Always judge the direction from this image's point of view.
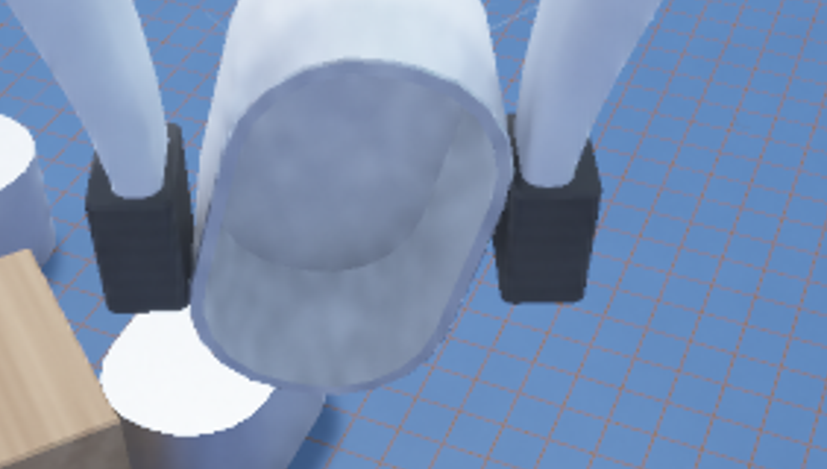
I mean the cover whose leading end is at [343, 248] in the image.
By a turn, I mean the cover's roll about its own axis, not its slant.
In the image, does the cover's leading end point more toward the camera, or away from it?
Toward
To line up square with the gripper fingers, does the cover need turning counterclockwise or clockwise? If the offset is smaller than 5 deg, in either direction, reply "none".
Counterclockwise
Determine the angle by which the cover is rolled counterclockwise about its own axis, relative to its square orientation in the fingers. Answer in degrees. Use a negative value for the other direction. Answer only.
-15.9
